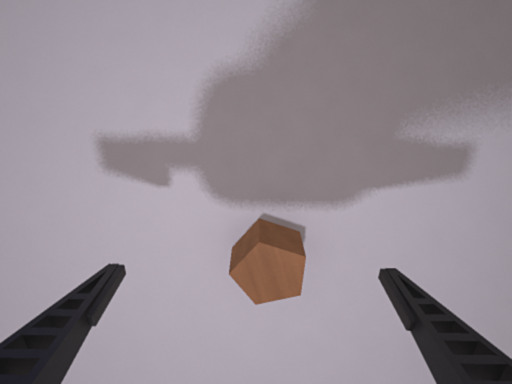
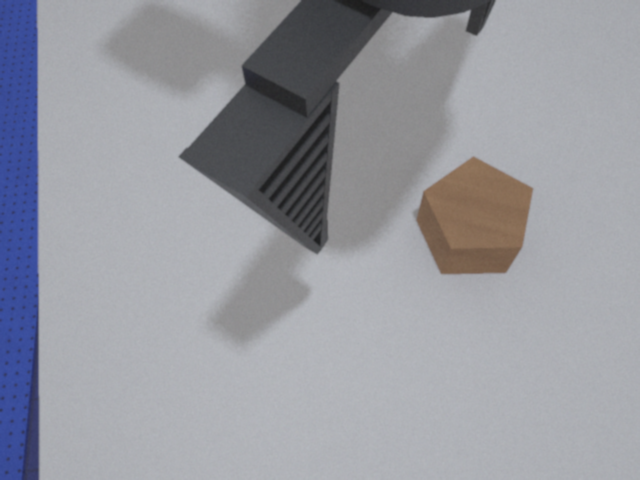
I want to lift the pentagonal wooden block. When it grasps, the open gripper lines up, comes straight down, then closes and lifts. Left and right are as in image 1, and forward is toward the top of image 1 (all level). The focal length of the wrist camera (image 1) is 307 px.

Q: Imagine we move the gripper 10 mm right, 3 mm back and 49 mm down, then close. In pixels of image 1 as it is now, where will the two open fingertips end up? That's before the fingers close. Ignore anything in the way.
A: (181, 214) and (363, 217)

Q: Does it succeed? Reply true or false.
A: false

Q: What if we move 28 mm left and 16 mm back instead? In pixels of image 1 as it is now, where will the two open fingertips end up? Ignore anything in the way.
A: (63, 299) and (303, 303)

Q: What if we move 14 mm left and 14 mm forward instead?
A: (80, 237) and (346, 241)

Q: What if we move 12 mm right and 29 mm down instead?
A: (175, 228) and (381, 231)

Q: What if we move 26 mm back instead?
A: (136, 317) and (368, 321)

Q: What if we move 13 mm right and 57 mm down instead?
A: (189, 202) and (364, 205)

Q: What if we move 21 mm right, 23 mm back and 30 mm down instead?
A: (197, 267) and (390, 270)
